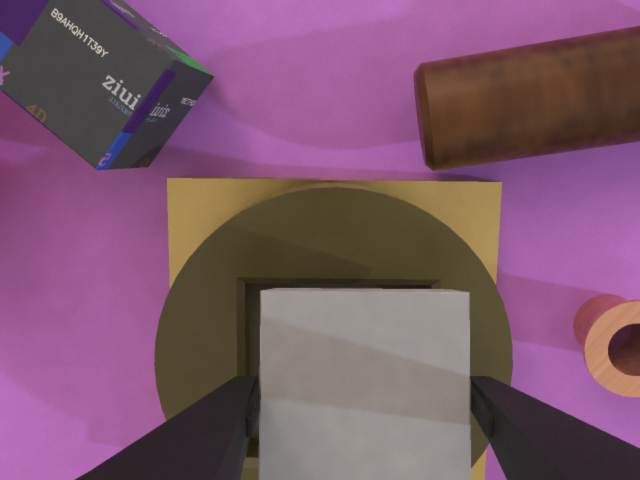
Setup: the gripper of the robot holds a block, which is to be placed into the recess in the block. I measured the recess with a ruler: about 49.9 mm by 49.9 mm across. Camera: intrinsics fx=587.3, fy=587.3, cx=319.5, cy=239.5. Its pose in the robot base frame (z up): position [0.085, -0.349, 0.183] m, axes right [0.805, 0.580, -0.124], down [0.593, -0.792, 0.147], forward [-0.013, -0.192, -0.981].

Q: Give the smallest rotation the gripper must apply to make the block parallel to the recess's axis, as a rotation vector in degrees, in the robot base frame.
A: [8, 10, -1]

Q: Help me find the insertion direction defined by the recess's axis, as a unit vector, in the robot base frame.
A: [-0.10, -0.07, -0.99]

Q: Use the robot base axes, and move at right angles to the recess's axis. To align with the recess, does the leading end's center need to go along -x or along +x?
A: -x

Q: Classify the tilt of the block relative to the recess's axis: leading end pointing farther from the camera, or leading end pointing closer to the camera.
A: farther

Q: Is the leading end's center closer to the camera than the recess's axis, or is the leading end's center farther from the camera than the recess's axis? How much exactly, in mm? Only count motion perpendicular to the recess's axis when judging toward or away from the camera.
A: closer, 5.0 mm

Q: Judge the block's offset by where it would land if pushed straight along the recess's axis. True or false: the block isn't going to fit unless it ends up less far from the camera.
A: False
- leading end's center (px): (362, 375)
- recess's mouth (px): (336, 376)
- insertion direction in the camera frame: [0.00, -0.15, 0.99]
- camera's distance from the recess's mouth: 16.3 cm
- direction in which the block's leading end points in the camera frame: [0.06, 0.06, 1.00]
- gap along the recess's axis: 14.1 mm
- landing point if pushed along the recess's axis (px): (358, 355)
